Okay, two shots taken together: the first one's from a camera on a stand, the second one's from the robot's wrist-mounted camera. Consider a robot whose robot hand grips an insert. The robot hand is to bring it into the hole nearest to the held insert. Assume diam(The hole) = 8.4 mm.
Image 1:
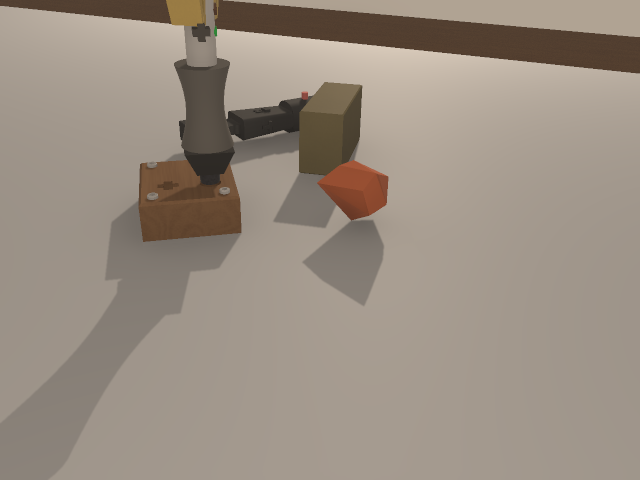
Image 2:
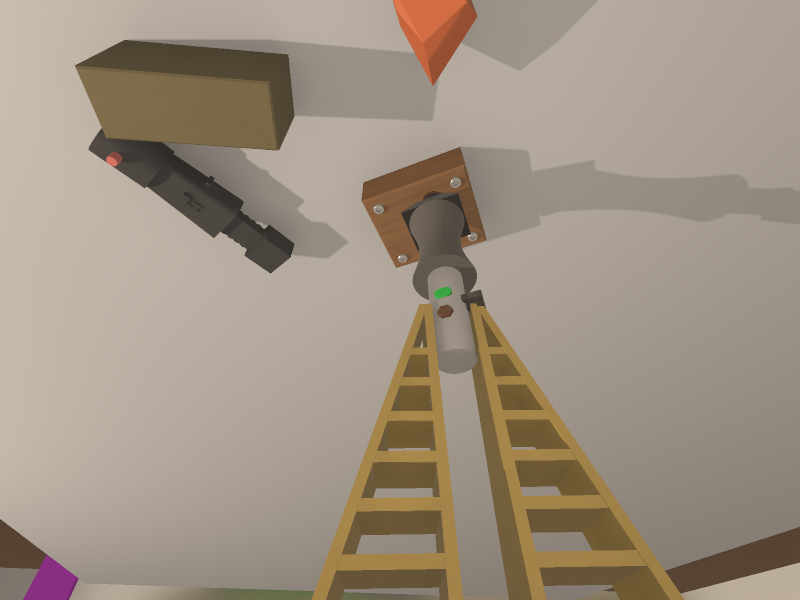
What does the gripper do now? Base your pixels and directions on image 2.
It's lined up and straight, so slide it straight in.
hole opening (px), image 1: (210, 182)
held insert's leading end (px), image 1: (210, 181)
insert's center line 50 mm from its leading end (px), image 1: (201, 59)
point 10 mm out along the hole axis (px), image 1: (208, 160)
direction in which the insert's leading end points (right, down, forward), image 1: [-0.02, 0.88, 0.48]
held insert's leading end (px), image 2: (433, 201)
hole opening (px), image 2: (433, 200)
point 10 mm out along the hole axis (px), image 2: (435, 214)
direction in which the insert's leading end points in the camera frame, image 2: [-0.01, -0.70, 0.71]
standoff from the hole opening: 0.6 mm
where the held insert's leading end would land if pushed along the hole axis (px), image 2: (433, 200)
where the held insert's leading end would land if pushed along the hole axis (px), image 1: (210, 182)

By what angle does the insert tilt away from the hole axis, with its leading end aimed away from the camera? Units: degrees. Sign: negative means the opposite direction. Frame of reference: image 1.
0.0
